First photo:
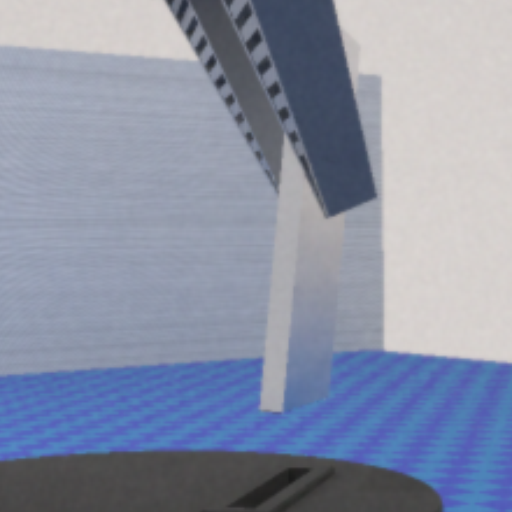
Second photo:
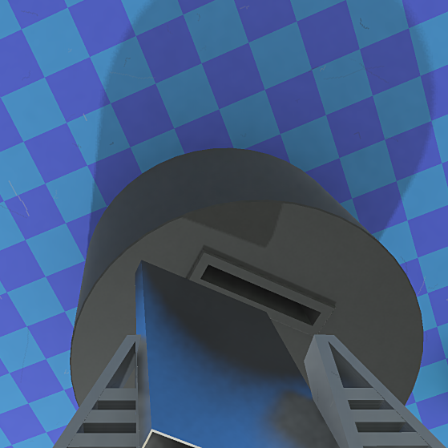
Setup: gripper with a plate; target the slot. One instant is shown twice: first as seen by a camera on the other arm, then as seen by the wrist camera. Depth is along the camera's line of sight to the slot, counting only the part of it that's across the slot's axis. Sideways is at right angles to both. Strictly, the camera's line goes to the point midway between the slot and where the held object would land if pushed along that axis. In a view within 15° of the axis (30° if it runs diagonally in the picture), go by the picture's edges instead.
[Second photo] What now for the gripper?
Tilt the plate's rear end 2.3° to the left and 5.6° further from the camera, pivoting on its tip. Move the plate 14.4 mm to the right and 13.0 mm further from the camera. Then guide it straight in.

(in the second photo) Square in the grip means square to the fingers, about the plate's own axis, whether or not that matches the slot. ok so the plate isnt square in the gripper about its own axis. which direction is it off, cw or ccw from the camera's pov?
cw

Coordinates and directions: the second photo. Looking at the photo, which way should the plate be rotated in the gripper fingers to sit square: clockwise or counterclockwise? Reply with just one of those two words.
counterclockwise
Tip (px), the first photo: (296, 404)
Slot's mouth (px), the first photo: (273, 486)
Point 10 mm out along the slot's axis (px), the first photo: (272, 425)
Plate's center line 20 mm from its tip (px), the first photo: (306, 291)
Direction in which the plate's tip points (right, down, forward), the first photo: [-0.09, 1.00, 0.02]
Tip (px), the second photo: (201, 292)
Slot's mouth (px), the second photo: (261, 296)
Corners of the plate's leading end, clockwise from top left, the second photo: (141, 259), (266, 311), (259, 324), (134, 273)
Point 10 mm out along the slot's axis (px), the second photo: (270, 315)
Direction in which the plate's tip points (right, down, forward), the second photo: [-0.02, -0.25, 0.97]
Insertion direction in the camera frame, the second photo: [-0.02, -0.35, 0.93]
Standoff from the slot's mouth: 11.1 mm
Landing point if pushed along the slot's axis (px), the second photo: (196, 272)
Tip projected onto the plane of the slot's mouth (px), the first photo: (297, 466)
